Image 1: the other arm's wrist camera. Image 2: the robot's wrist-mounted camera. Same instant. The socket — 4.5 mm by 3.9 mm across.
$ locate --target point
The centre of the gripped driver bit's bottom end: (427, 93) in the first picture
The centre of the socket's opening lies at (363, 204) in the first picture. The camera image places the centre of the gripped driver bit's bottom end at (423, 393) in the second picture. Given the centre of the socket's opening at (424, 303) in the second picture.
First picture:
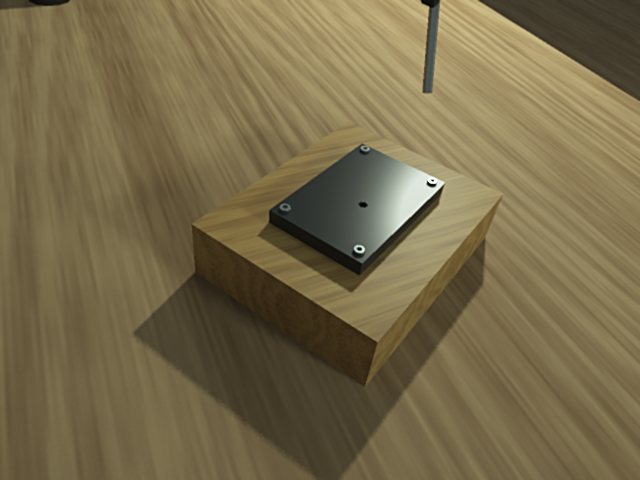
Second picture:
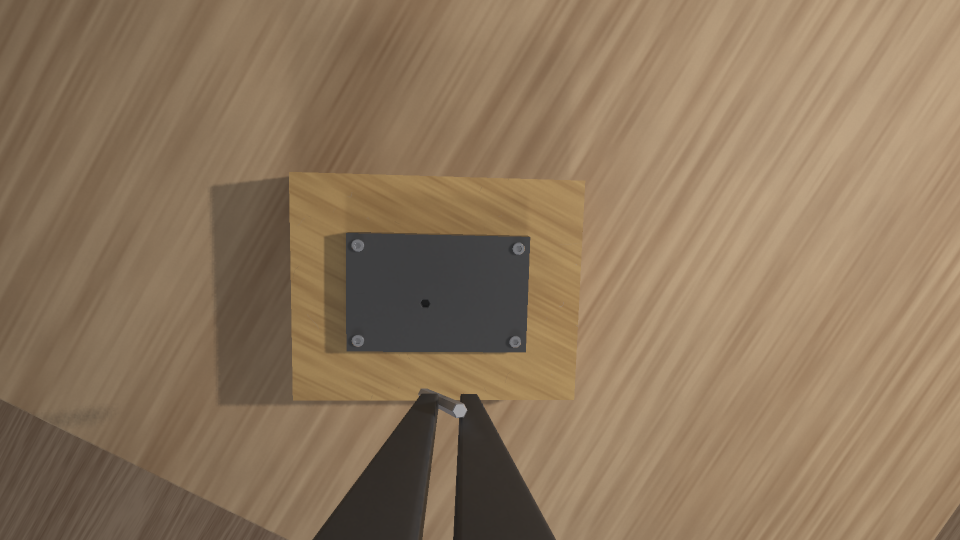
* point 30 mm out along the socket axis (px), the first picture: (372, 155)
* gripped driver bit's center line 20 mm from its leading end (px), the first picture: (431, 41)
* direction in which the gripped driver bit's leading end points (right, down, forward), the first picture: [0.00, 0.91, 0.42]
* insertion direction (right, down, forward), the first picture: [-0.10, 0.73, 0.68]
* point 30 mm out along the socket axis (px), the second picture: (423, 317)
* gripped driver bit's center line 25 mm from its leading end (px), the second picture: (437, 400)
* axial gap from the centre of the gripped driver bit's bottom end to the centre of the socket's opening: 69.5 mm
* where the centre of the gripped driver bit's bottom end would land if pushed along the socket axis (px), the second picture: (426, 341)
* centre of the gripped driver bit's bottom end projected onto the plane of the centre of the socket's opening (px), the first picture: (394, 219)
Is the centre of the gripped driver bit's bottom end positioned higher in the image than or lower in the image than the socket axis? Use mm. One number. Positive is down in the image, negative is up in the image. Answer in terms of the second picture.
18.4
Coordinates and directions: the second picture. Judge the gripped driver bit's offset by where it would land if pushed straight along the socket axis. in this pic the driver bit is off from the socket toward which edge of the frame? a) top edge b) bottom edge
b
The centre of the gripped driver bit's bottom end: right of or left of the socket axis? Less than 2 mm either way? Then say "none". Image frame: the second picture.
none
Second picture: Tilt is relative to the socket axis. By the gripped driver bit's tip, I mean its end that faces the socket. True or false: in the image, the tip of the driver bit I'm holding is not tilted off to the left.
False
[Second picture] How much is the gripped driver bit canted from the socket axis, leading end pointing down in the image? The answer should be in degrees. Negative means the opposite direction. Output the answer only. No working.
15
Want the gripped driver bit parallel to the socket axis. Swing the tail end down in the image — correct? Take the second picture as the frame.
yes
